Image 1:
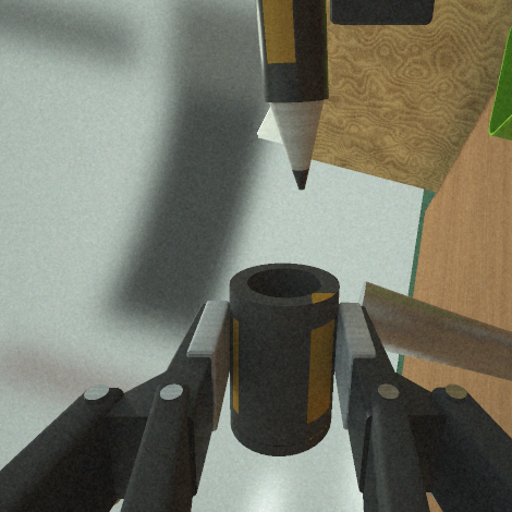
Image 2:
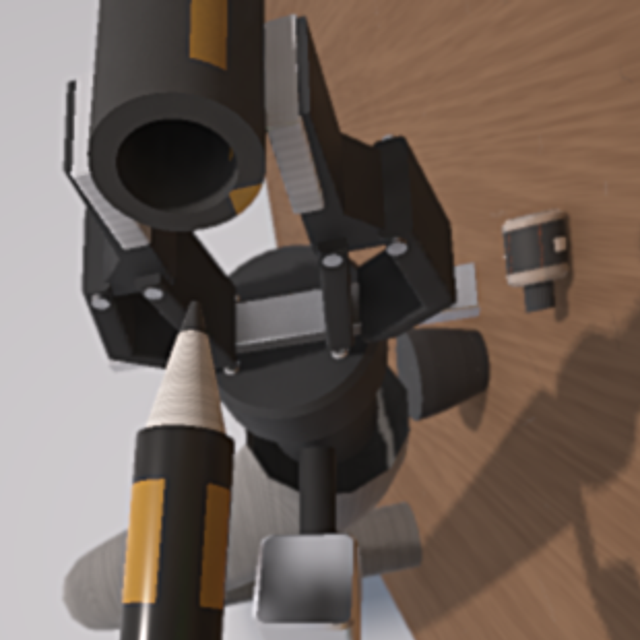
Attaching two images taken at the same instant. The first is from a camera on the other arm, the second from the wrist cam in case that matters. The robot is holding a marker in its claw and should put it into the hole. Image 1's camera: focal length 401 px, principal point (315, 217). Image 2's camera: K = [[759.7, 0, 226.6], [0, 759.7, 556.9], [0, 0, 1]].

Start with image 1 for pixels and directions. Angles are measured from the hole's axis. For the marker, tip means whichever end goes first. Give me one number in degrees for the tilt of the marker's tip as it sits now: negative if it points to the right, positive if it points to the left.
-5°
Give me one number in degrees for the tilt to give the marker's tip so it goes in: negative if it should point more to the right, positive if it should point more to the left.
+5°
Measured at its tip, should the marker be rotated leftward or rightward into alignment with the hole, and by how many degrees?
Leftward, 5°
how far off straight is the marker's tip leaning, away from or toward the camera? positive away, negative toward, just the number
+8°
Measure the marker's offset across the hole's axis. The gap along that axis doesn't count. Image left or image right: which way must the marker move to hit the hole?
Image left
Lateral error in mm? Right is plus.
4.1 mm
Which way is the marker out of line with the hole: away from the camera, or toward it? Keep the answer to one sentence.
It is out of line toward the camera.
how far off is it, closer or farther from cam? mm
closer, 1.2 mm
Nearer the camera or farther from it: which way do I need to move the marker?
Farther from it.
